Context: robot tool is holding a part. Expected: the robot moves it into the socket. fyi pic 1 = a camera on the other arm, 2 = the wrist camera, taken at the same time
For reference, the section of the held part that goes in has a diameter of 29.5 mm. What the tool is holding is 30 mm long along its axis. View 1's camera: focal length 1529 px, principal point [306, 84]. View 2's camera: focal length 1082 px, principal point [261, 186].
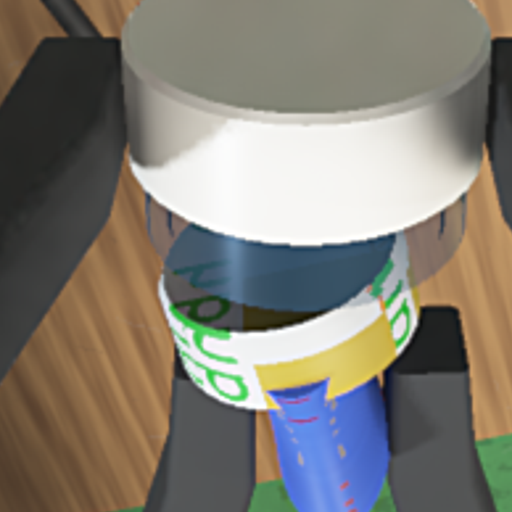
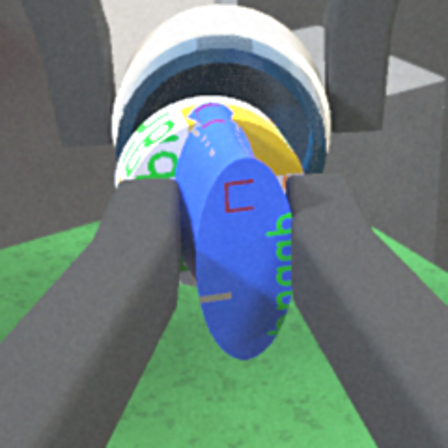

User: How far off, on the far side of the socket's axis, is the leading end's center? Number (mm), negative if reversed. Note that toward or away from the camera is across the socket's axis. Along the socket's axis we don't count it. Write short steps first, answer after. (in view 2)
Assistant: View 2: leading end at [202, 177], socket at [221, 150]
View 1: leading end at [278, 249], socket at [306, 212]
Let g be the gap along the axis, d the offset away from view 2's camera, and s the offset to the right in view 2
s ≈ -3.1 mm
In view 2 it looks 4.5 mm out along the axis: 0.36 g + 0.93 d + 0.02 s = 4.5
In view 1 it looks 4.3 mm out along the axis: 0.83 g - 0.56 d - 0.05 s = 4.3
Solving: g = 6.6 mm, d = 2.4 mm
So: 2.4
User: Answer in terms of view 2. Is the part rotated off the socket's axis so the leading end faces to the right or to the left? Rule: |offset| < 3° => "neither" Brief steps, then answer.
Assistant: Leading end at [202, 177]
20 mm back along its center line: [230, 231]
If it were straight, that would be at [199, 228]
The difference has a component of 30.6 px to the right
At about 6.68 px/mm, that's 30.6 / 6.68 = 4.6 mm
Its tail end leans asin(4.6 / 20) = 13° that way, so its leading end points to the left
So: left
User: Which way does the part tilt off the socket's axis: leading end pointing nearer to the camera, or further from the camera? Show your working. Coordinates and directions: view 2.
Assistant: Leading end at [202, 177]
20 mm back along its center line: [230, 231]
If it were straight, that would be at [199, 228]
The difference has a component of 4.0 px further from the camera
At about 6.04 px/mm, that's 4.0 / 6.04 = 0.7 mm
Its tail end leans asin(0.7 / 20) = 2° that way, so its leading end points nearer to the camera
So: nearer
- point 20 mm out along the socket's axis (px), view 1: [306, 351]
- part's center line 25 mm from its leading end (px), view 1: [324, 402]
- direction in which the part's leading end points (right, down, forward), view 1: [-0.22, -0.82, -0.52]
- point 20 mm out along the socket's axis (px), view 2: [221, 197]
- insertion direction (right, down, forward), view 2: [-0.03, -0.39, 0.92]
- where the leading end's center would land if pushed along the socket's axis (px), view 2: [203, 162]
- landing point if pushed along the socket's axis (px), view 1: [277, 202]
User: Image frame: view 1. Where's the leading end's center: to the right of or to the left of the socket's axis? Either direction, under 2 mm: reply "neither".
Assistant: left
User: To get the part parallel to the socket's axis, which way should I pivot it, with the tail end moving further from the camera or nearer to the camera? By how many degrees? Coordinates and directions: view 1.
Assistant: nearer, 3°
